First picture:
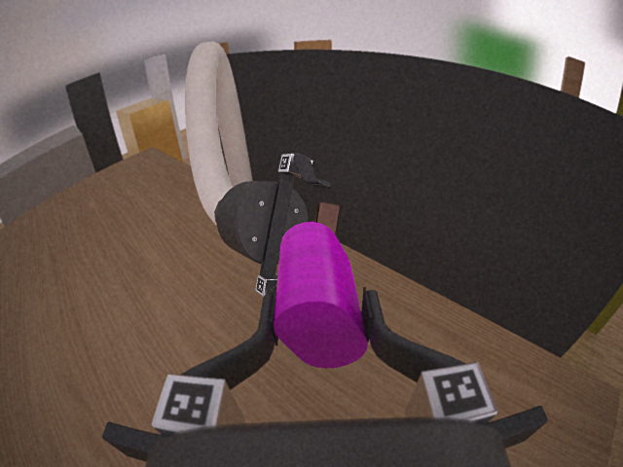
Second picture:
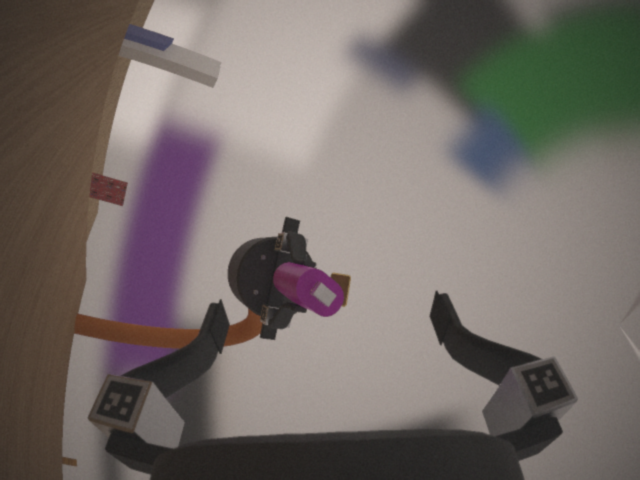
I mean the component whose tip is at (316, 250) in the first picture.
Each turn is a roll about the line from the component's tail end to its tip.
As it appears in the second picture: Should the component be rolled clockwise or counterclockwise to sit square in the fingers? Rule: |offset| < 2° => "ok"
counterclockwise
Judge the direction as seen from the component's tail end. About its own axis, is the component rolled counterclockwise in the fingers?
yes
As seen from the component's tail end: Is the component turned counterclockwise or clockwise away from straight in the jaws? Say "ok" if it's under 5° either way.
counterclockwise
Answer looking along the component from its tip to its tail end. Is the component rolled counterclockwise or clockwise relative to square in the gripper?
clockwise
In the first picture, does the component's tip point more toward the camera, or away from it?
away
